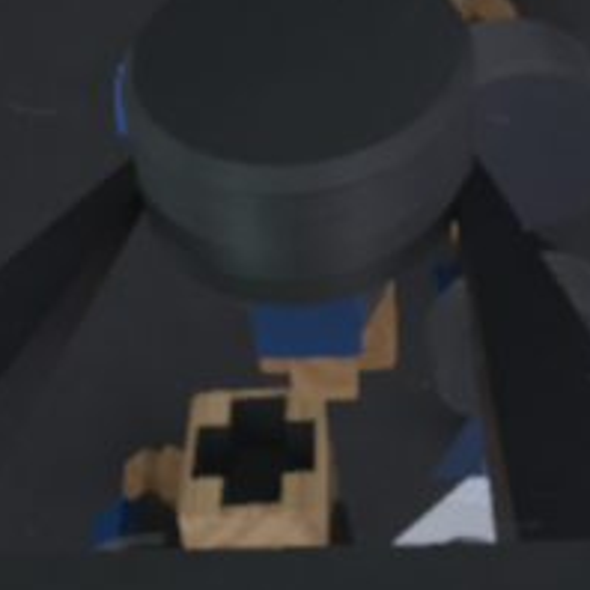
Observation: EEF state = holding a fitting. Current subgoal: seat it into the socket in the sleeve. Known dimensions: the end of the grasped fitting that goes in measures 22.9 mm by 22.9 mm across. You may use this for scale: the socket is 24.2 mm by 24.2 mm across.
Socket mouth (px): (255, 448)
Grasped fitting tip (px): (330, 346)
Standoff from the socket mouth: 36.1 mm
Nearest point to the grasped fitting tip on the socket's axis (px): (241, 330)
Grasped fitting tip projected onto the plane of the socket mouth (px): (334, 463)

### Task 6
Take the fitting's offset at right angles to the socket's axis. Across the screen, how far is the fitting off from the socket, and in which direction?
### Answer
15.4 mm to the right

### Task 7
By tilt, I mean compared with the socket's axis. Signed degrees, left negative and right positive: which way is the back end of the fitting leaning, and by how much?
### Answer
-2°

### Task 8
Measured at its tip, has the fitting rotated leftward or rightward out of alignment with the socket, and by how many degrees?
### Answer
Rightward, 2°

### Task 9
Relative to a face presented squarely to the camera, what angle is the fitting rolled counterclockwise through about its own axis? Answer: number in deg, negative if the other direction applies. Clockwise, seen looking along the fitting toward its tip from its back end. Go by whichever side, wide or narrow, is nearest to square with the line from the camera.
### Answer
-8

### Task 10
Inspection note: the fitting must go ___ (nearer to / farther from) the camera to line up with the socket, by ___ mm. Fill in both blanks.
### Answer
Farther from, 6.1 mm

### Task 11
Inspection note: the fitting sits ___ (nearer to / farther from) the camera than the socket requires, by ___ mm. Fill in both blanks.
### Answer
Nearer to, 6.1 mm

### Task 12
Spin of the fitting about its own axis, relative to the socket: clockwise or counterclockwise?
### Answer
Clockwise

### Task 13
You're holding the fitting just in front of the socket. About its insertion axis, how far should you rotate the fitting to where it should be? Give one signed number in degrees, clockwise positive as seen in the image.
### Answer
-3°
